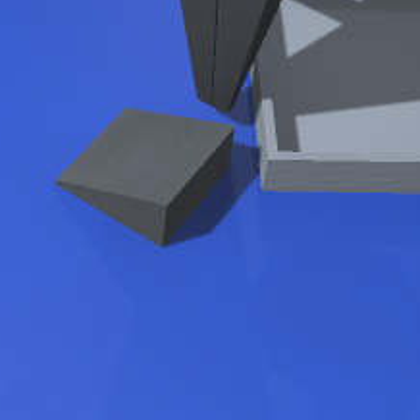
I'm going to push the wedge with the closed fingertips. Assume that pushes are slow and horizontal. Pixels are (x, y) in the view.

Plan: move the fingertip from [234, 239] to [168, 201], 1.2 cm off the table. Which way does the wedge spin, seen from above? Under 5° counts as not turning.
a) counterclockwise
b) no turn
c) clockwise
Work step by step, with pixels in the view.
In the view, it goes mostly left.
The center of mass is at [157, 170]. Projected to the push's height, it's at [158, 165].
The push's line passes below the center of mass.
Pushing left, below the center of mass, turns it clockwise.
Answer: c
